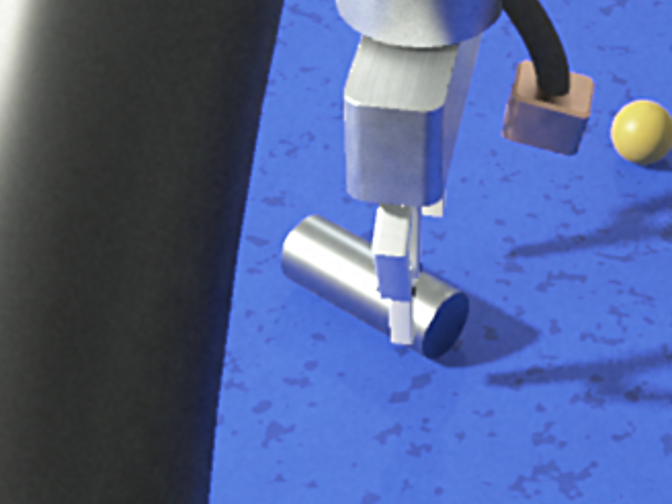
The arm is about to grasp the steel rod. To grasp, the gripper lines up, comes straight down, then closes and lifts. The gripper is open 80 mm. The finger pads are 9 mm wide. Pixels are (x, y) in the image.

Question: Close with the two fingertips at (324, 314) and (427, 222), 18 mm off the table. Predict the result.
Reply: It's held firmly, and lifts cleanly.
